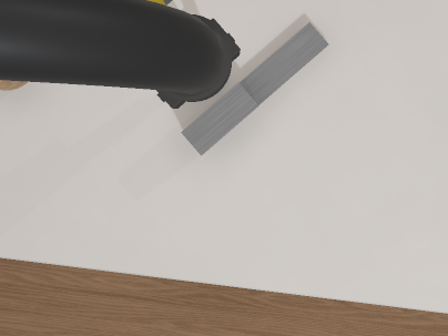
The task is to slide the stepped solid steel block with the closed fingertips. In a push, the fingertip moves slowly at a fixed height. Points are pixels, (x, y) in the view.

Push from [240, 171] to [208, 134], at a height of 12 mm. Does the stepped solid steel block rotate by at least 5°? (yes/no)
yes
